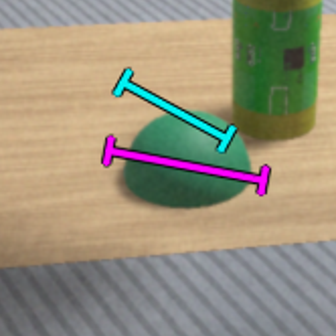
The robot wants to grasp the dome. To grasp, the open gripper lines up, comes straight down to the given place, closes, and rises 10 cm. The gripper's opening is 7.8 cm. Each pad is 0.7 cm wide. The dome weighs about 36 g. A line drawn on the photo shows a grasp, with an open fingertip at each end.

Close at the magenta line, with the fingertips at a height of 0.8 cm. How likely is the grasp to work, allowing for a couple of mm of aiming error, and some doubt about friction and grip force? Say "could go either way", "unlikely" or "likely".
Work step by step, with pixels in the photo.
Open fingertips: (108, 150) and (263, 180)
Way in: clear.
The fingers overlap it by 2.2 cm from their tips.
Width at the pads: 5.7 cm
Once gripped, the pads press on it about 20° from head-on.
Weight: about 36 g
Center of mass: (187, 153), 0.6 cm horizontally from the middle of where it's gripped
The pads can hold that.
Answer: likely
